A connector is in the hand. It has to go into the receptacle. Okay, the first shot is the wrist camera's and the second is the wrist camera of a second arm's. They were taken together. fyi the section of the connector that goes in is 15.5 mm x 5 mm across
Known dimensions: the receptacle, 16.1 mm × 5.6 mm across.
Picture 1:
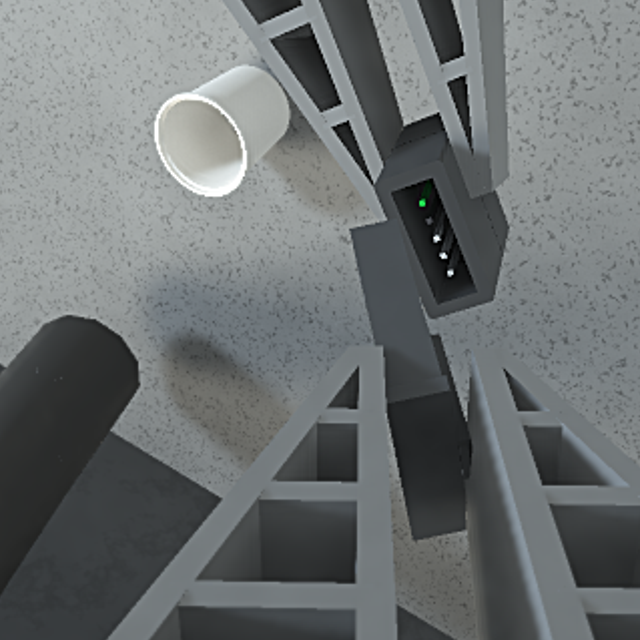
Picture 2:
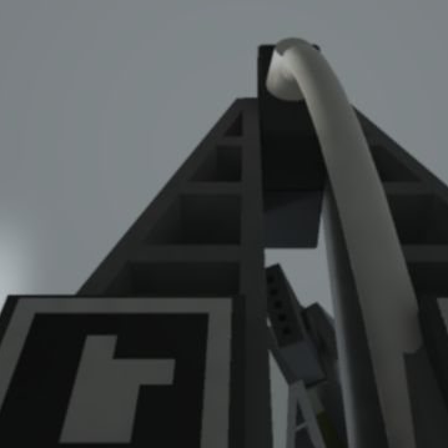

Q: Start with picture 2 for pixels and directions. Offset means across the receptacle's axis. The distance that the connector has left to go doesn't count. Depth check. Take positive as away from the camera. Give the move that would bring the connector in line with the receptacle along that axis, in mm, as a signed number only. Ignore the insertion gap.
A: +5.2
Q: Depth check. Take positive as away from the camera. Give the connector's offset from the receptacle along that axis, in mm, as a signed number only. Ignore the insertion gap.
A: -5.2
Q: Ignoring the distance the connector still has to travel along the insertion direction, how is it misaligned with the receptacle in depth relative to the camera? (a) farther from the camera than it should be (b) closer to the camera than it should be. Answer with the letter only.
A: b
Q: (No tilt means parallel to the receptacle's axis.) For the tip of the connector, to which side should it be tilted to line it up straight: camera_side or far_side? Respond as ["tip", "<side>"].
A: ["tip", "far_side"]
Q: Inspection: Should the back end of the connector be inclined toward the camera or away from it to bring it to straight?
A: The back end should be inclined 16° toward the camera.
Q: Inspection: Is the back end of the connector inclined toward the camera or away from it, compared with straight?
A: The back end is inclined 16° away from the camera.
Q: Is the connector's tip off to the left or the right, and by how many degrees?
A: The left, 12°
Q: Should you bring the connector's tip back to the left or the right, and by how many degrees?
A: The right, 12°
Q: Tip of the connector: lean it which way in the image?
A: Right
